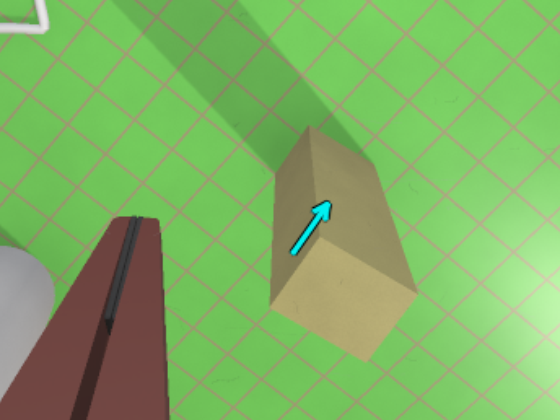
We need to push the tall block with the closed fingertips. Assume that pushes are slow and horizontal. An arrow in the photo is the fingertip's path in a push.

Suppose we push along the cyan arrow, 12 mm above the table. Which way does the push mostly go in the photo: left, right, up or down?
up

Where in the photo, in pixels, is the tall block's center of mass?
[332, 221]

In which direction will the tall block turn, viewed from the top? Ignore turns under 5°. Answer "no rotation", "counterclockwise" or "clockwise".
counterclockwise
